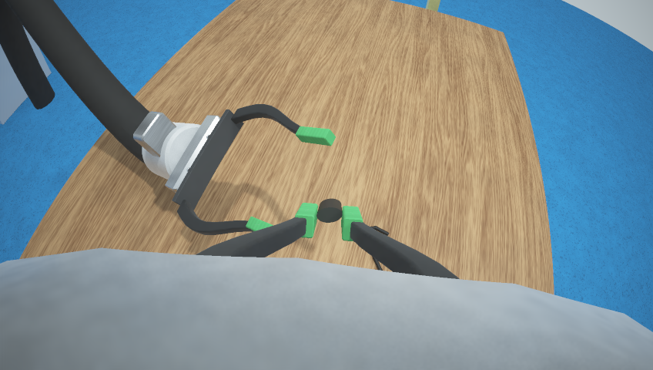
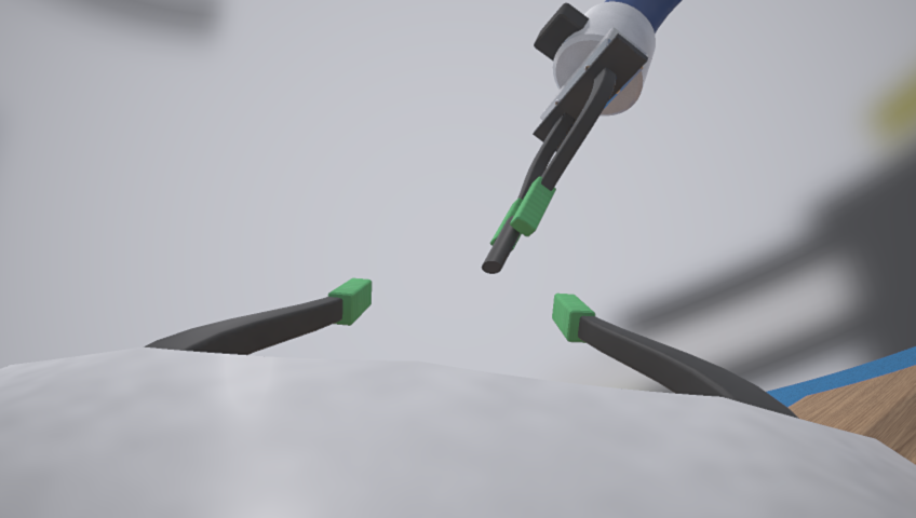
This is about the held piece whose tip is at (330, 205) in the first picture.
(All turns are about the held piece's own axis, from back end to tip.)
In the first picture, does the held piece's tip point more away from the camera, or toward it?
Away
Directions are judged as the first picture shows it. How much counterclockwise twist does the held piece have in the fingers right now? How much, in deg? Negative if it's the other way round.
10
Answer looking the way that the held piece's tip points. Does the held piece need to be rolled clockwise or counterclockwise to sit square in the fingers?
Clockwise
